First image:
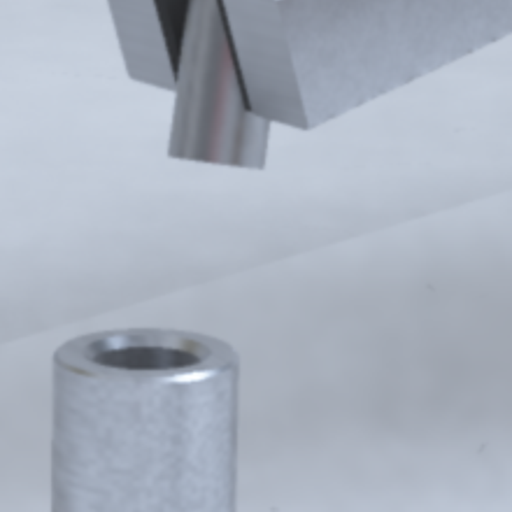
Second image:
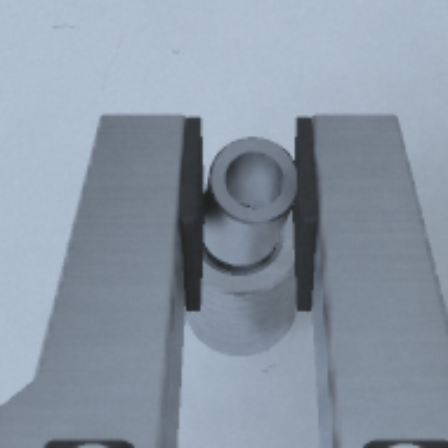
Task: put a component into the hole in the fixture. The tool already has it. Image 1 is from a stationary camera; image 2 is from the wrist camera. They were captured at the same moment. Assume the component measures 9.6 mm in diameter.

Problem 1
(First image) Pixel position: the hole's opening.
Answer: (146, 352)

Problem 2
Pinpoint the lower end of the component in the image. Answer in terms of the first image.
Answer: (215, 163)

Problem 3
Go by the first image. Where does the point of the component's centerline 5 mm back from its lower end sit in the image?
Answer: (222, 112)

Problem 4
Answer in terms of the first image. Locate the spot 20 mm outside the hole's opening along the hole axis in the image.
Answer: (150, 149)

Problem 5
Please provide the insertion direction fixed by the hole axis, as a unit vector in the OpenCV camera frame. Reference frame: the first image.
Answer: [-0.03, 0.99, 0.13]

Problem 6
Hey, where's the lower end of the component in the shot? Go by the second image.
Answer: (240, 226)

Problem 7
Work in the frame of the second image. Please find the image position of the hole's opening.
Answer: (239, 234)

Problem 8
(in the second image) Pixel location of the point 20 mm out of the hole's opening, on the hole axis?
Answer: (237, 161)

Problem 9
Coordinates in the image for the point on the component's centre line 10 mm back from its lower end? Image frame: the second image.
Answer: (247, 203)

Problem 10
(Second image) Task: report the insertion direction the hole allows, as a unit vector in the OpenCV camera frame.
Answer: [0.00, 0.46, 0.89]

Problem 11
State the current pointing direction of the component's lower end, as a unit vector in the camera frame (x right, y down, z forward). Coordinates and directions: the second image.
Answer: [-0.09, 0.27, 0.96]

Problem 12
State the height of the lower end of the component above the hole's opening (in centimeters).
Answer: 1.78

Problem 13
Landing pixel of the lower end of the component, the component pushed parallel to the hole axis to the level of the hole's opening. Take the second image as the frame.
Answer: (241, 285)

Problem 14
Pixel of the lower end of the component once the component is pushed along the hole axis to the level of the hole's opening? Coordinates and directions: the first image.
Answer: (211, 340)

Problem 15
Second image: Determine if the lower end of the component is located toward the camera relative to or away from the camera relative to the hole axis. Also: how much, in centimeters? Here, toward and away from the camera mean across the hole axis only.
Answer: 0.78 cm toward

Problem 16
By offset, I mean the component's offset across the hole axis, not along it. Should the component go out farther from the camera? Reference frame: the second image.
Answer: Yes

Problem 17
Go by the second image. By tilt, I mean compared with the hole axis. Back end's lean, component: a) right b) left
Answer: a

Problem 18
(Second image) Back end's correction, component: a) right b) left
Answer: b

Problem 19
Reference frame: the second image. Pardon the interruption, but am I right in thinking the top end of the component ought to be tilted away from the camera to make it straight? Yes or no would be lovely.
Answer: Yes

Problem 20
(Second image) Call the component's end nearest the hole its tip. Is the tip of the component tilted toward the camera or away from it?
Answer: away

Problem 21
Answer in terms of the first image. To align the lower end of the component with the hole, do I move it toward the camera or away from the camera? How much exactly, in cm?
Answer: 0.45 cm toward
